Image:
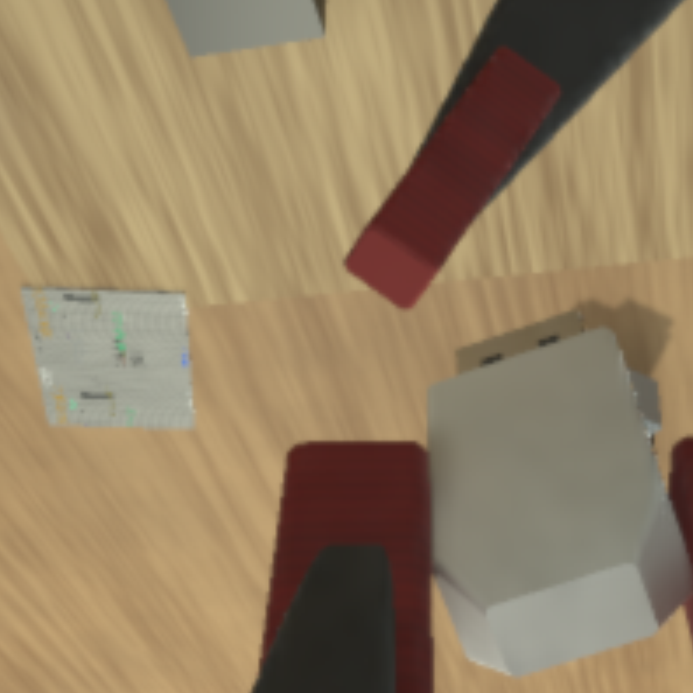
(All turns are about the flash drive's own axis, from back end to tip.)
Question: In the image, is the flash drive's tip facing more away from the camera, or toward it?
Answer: Away
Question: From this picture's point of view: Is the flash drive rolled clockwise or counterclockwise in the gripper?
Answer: Counterclockwise
